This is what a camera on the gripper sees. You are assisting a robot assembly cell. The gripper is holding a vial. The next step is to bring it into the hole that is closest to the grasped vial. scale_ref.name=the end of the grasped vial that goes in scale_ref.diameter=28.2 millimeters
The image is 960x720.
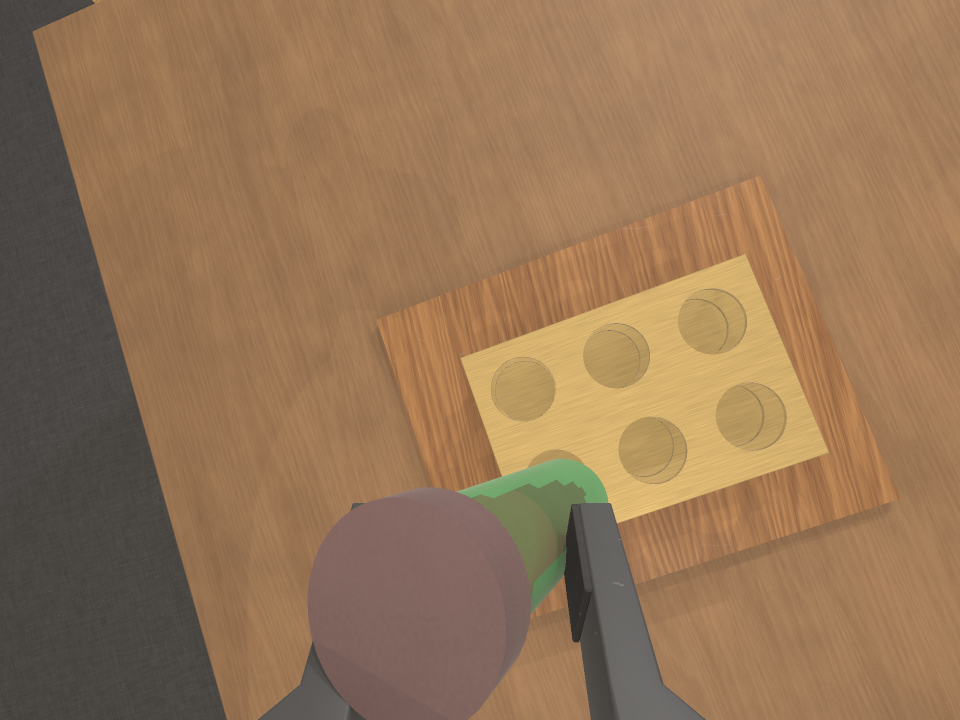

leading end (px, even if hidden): (564, 502)
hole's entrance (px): (556, 482)
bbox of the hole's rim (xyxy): [523, 449, 590, 516]
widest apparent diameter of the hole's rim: 68 px
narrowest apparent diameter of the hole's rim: 65 px
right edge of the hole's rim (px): (590, 483)
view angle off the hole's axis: 8.2°
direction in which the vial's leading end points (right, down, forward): [0.38, 0.08, 0.92]
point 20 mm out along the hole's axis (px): (558, 489)
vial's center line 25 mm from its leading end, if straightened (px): (569, 518)
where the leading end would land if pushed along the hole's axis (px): (557, 470)
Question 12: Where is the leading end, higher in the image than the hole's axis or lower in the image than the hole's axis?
higher
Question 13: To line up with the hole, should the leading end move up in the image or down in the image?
down
